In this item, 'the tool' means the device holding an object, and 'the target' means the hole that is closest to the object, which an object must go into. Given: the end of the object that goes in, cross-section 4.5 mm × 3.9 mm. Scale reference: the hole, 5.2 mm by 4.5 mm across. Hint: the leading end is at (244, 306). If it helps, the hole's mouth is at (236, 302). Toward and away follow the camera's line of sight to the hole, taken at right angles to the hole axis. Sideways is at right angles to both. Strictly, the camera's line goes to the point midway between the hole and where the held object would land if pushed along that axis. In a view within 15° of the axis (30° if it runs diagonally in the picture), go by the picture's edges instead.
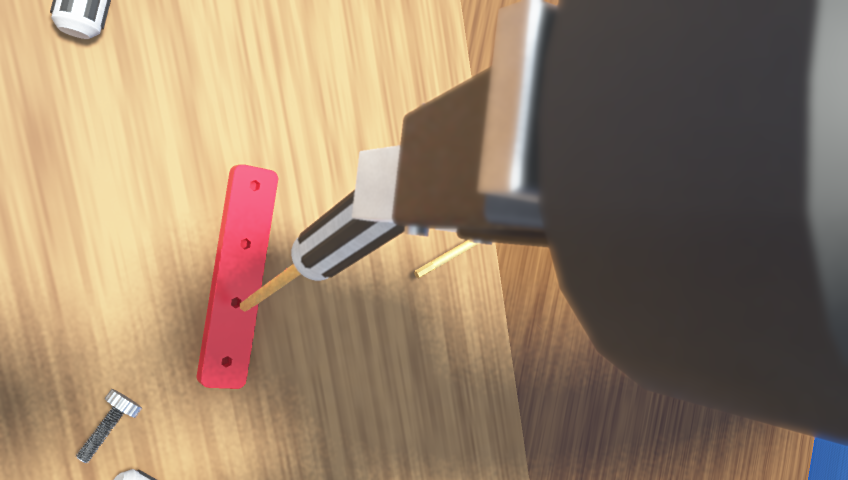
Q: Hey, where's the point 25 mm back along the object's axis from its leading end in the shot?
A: (265, 291)

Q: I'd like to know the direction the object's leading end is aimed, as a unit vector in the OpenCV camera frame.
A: [-0.51, 0.30, 0.80]

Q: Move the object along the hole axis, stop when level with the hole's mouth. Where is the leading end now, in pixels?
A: (234, 303)

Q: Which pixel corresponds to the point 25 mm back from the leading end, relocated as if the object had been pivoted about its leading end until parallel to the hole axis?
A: (265, 314)

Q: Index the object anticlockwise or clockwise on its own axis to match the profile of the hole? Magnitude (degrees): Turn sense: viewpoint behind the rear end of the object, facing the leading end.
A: Clockwise, 2°

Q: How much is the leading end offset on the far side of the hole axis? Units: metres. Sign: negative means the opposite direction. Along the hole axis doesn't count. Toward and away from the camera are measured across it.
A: -0.001

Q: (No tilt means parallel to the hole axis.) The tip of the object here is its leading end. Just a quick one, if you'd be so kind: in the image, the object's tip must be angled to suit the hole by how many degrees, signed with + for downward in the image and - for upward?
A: -19°
